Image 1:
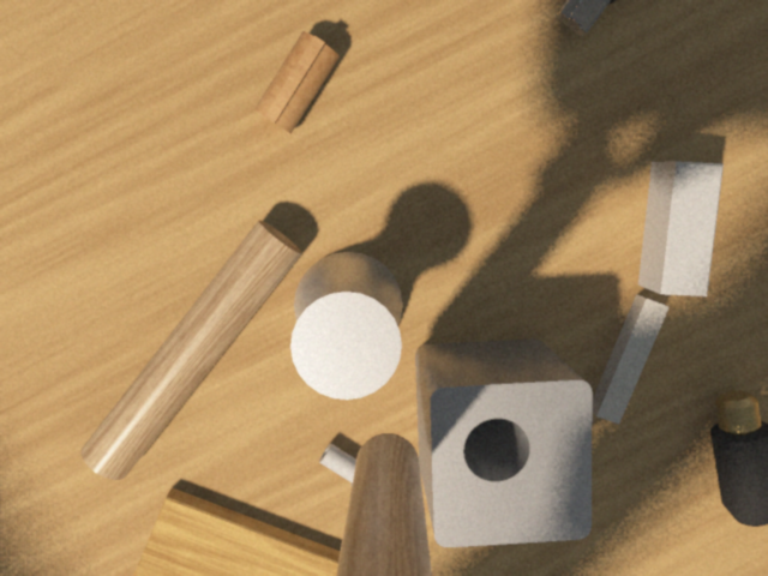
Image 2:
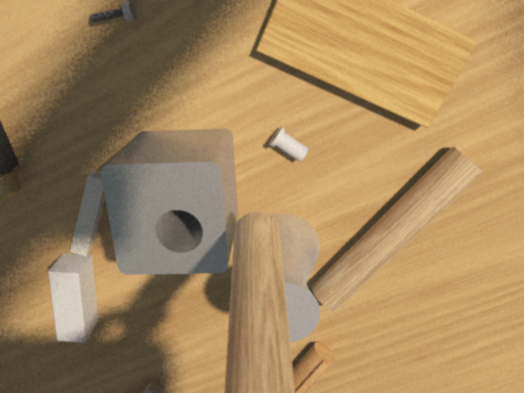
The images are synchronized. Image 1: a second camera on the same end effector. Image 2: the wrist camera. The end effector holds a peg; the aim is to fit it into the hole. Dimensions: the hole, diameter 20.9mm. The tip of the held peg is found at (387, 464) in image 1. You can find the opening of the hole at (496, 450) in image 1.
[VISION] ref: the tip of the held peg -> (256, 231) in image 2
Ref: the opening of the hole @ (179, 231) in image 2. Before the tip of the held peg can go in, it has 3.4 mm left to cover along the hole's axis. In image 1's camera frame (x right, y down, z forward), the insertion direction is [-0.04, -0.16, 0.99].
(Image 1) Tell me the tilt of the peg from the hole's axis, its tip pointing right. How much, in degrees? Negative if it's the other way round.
1.3
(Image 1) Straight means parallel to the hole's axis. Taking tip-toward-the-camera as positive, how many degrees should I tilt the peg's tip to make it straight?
6.5 degrees
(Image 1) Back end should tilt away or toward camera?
away
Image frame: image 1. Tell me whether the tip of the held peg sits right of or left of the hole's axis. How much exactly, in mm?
Left, 33.4 mm
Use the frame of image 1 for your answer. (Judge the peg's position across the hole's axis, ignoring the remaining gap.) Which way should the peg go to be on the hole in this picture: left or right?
right
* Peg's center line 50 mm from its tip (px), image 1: (385, 530)
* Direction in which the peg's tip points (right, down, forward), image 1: [0.01, -0.06, 1.00]
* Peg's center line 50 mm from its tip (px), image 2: (258, 312)
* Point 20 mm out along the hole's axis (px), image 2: (169, 254)
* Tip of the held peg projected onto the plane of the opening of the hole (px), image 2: (257, 227)
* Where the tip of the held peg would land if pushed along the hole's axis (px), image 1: (387, 459)
